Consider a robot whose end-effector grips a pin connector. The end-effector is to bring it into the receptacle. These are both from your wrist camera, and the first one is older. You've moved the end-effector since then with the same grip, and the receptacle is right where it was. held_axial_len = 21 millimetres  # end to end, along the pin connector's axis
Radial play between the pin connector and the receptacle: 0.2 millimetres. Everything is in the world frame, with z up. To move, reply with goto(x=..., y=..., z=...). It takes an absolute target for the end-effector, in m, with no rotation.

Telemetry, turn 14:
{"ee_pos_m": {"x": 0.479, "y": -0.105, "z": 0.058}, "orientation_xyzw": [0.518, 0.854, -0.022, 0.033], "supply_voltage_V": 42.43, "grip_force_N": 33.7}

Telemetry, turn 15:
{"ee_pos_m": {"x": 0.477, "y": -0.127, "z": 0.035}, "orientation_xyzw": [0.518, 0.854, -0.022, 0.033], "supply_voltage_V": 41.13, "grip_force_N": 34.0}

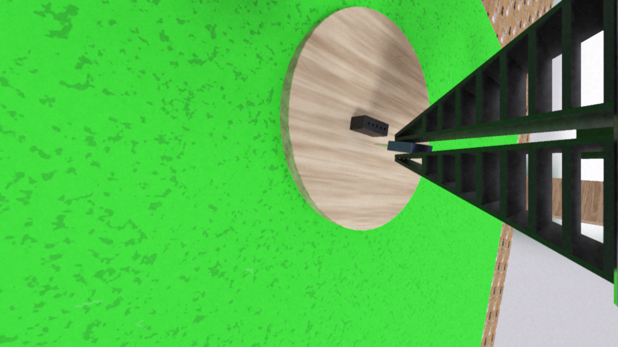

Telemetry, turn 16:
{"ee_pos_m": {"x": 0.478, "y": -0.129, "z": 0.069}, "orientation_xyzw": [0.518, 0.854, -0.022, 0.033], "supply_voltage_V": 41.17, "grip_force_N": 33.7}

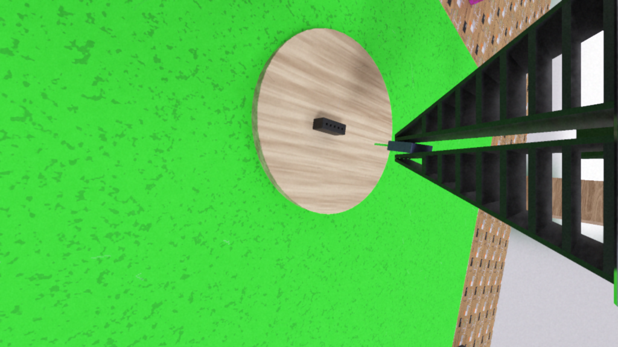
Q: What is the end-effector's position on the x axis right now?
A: 0.478
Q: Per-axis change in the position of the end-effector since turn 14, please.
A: {"x": -0.001, "y": -0.024, "z": 0.011}
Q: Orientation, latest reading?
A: [0.518, 0.854, -0.022, 0.033]
